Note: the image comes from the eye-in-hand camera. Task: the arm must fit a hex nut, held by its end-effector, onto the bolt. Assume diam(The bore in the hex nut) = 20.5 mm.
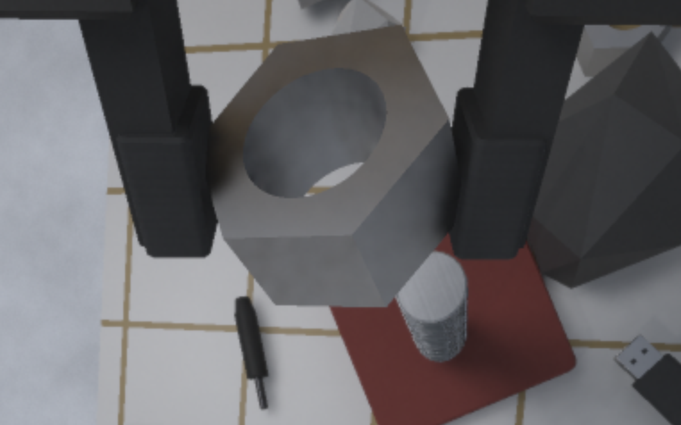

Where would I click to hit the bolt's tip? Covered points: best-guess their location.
[430, 286]

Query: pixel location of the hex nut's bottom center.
[350, 217]

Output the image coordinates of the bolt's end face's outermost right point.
[464, 284]

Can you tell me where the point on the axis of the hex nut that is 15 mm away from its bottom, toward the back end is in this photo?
[317, 143]

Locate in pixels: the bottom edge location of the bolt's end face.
[430, 320]

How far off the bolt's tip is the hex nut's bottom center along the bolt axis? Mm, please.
Can't tell exactly from nearly end-on: roughly 58 to 76 mm. A look from the side would settle it.

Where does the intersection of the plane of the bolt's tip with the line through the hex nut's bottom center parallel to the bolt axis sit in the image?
[397, 314]

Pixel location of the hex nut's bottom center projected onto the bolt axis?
[407, 165]

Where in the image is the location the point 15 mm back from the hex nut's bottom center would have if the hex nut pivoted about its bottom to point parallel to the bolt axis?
[330, 174]

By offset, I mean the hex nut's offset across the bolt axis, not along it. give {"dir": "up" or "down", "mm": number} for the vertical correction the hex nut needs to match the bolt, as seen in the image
{"dir": "up", "mm": 7.1}

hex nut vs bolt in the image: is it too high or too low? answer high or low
low

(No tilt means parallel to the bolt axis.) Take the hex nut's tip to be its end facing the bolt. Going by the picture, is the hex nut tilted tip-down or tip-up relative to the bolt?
tip-down

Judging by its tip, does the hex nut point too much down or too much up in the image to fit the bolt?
down

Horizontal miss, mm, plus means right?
-9.0 mm

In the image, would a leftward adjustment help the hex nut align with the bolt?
No

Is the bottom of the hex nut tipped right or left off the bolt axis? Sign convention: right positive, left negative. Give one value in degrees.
8

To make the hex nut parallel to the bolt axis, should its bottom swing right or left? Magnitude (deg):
left, 8 degrees
